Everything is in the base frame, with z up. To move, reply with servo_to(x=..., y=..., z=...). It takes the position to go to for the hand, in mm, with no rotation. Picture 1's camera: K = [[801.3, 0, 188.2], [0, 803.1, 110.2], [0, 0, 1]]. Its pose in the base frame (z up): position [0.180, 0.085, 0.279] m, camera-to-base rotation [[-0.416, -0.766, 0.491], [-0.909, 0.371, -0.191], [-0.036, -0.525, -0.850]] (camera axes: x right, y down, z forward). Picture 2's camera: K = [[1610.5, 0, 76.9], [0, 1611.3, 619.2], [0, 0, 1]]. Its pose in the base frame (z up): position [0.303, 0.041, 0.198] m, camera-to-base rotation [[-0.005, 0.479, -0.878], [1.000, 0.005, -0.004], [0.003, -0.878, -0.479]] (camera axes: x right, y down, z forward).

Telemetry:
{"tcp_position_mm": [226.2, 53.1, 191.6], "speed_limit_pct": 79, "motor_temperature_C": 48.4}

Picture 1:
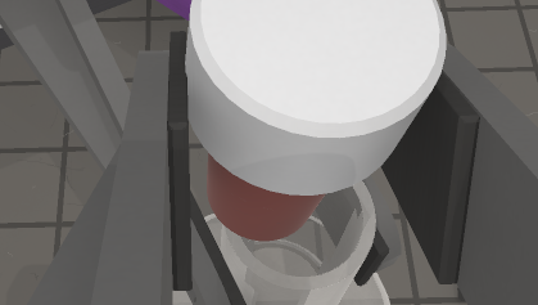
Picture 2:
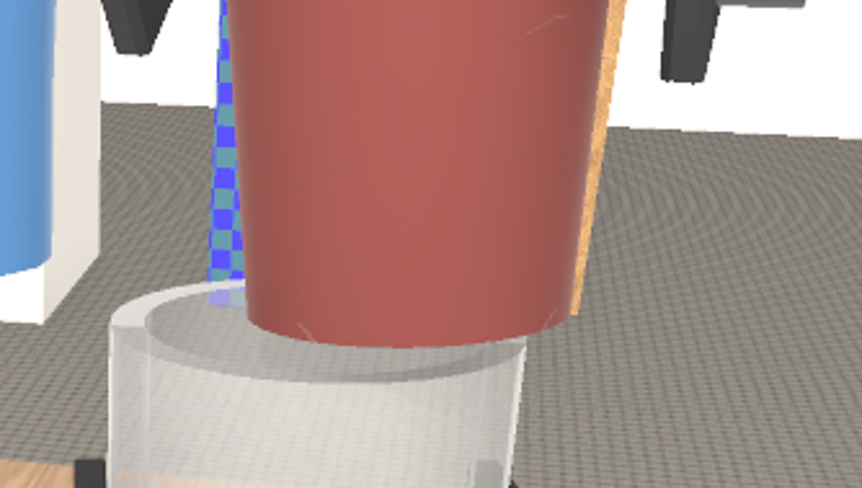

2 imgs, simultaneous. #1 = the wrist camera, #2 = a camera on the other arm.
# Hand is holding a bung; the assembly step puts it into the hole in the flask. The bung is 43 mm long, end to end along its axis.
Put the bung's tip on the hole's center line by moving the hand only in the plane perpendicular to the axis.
servo_to(x=221.0, y=49.4, z=191.3)

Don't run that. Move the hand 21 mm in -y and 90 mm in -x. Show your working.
Now at [226.2, 53.1, 191.6]
Move by [-90.0, -21.0, 0.0]
x: 226.2 - 90.0 = 136.2
y: 53.1 - 21.0 = 32.1
z: 191.6 + 0.0 = 191.6
Answer: servo_to(x=136.2, y=32.1, z=191.6)

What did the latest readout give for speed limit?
79%
